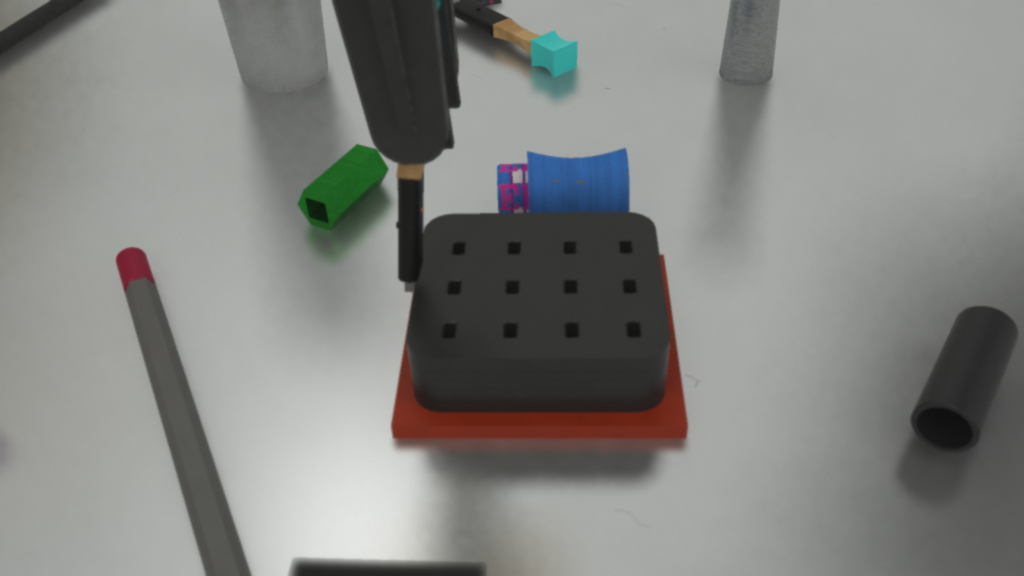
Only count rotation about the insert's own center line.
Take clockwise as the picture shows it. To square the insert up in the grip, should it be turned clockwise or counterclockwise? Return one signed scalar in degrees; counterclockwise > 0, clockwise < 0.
1
